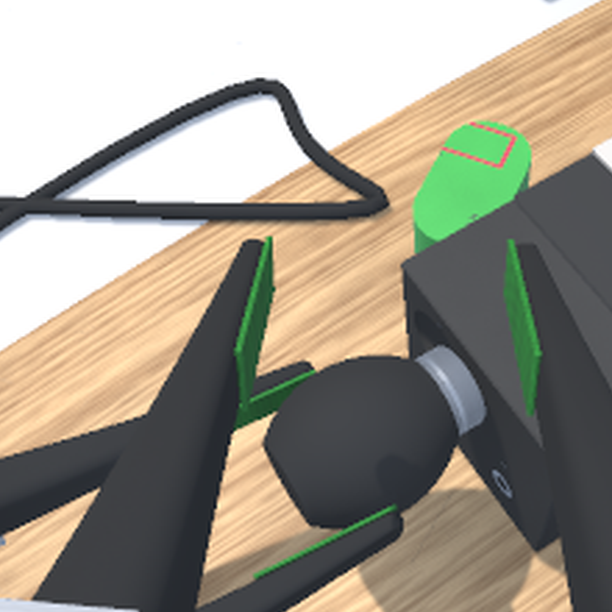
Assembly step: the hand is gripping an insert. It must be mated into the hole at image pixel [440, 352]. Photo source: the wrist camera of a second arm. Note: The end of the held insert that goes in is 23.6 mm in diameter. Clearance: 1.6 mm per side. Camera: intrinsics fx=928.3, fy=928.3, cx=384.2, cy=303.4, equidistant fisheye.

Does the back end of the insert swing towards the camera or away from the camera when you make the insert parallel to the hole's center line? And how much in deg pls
Away, 3°
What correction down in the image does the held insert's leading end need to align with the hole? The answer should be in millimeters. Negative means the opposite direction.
-10.4
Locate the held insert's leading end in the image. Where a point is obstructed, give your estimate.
(461, 383)
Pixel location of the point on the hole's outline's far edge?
(430, 358)
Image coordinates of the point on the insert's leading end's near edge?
(472, 377)
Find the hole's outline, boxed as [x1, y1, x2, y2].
[414, 310, 467, 392]
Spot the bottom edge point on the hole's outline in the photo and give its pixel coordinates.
(464, 392)
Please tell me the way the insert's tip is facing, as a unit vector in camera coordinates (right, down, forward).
[0.85, -0.46, 0.27]
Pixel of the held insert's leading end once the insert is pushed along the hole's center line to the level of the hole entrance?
(467, 379)
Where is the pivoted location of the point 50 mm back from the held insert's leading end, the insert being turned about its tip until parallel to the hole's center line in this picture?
(301, 479)
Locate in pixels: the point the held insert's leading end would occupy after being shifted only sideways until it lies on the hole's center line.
(434, 355)
